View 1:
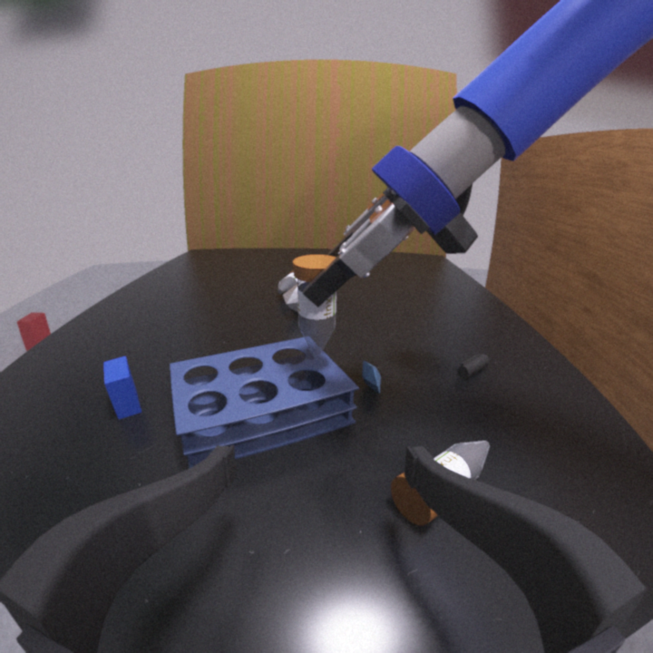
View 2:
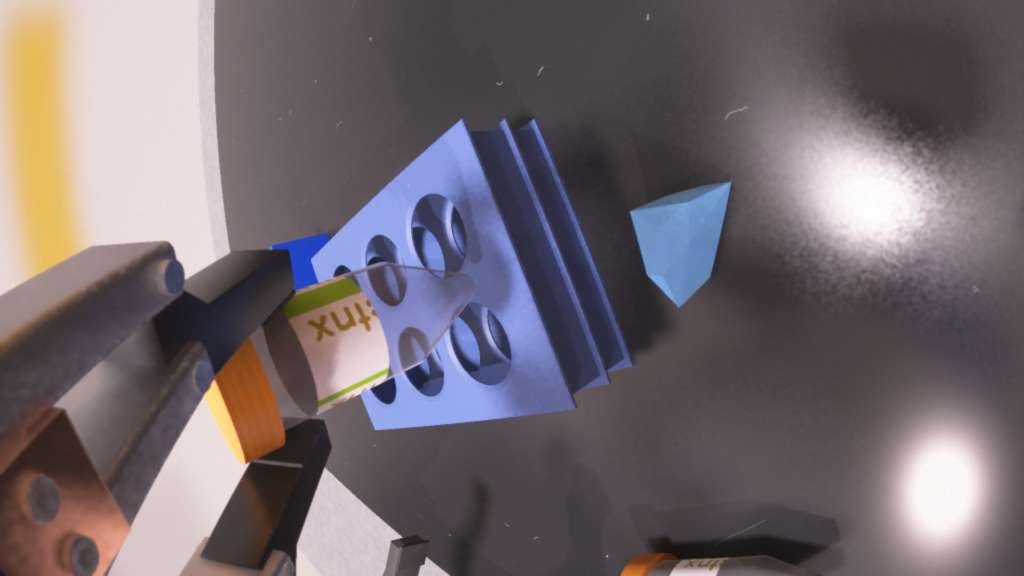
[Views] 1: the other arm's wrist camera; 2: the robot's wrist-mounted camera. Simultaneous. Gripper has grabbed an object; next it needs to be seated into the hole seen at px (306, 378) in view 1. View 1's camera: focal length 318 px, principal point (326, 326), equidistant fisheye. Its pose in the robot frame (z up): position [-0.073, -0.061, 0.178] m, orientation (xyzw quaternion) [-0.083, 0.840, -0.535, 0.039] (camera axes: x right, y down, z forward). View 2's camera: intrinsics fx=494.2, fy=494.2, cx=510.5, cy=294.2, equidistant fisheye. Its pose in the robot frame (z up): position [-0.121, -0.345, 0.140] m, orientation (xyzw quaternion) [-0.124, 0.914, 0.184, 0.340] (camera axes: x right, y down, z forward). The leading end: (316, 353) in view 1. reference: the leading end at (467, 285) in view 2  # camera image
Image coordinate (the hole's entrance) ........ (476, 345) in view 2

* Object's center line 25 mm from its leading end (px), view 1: (316, 326)
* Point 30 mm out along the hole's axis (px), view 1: (306, 345)
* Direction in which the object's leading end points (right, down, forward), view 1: [-0.02, 0.88, 0.48]
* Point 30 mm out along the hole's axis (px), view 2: (405, 376)
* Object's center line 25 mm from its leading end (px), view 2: (398, 313)
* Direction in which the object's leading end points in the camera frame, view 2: [0.67, -0.31, 0.68]
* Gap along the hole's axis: 0.9 cm
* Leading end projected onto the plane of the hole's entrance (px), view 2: (488, 278)
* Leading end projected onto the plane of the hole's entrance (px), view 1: (316, 362)
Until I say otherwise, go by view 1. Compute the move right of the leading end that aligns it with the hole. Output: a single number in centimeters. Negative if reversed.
-0.8
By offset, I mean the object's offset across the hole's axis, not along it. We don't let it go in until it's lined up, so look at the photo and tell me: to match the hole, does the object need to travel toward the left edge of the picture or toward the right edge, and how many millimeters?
Toward the left edge, 8 mm
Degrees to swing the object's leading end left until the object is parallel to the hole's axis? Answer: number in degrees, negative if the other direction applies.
1
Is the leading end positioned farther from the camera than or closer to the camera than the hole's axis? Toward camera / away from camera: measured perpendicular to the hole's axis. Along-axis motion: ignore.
Farther
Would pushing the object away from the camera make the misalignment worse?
Yes
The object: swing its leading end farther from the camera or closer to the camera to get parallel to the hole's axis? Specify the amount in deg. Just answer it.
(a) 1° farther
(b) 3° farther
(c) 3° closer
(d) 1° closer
c
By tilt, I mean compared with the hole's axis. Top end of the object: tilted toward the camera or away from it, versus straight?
Toward
